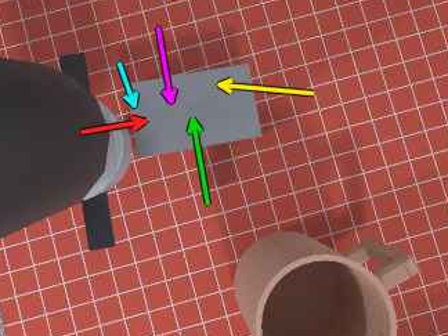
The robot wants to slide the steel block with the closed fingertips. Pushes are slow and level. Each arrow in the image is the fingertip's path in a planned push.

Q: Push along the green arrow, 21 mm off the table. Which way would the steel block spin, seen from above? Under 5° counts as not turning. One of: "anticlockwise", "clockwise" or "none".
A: none
